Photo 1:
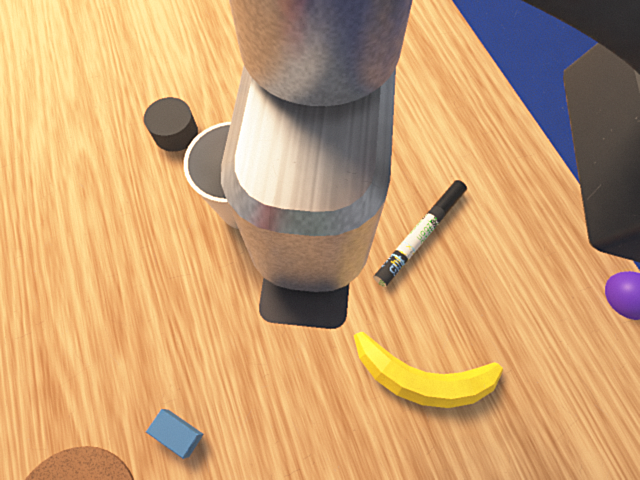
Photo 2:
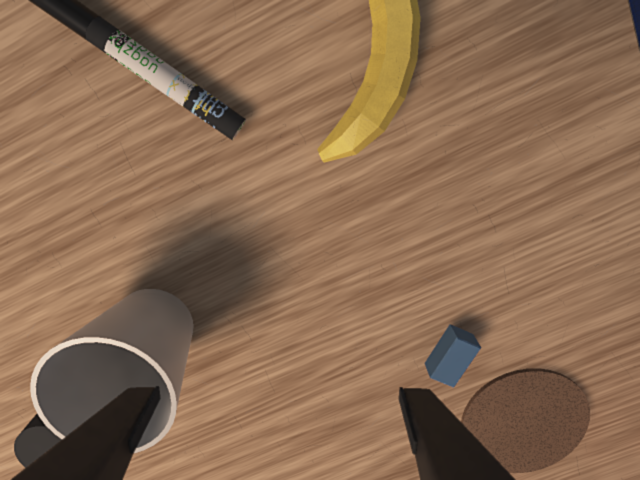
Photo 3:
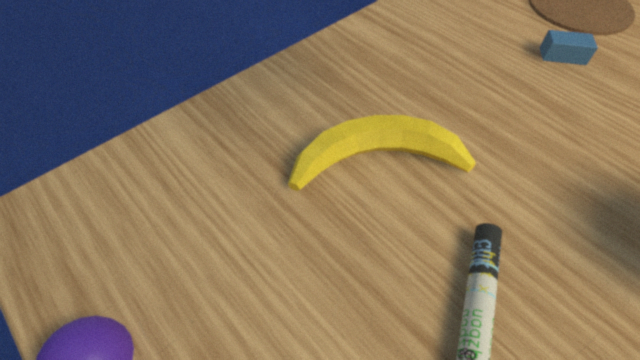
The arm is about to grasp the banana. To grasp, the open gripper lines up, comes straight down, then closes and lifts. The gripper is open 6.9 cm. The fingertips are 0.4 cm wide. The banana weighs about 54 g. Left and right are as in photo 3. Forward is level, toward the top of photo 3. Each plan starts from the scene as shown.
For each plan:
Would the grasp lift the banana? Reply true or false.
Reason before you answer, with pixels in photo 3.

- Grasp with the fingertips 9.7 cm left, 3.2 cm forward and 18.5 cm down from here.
Open fingertips: (375, 105) and (407, 170)
Their height above the table: 0.6 cm
Way in: clear.
The fingers overlap it by 1.8 cm from their tips.
Width at the pads: 2.9 cm
Once gripped, the pads press on it about 5° from head-on.
Weight: about 54 g
Center of mass: (377, 142), 1.5 cm horizontally from the middle of where it's gripped
The pads can hold that.
Answer: true

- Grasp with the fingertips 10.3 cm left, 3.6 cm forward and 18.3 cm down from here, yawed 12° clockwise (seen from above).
Open fingertips: (376, 99) and (388, 165)
Their height above the table: 0.8 cm
Way in: clear.
The fingers overlap it by 1.7 cm from their tips.
Width at the pads: 2.7 cm
Once gripped, the pads press on it head-on.
Weight: about 54 g
Center of mass: (377, 142), 1.0 cm horizontally from the middle of where it's gripped
The pads can hold that.
Answer: true
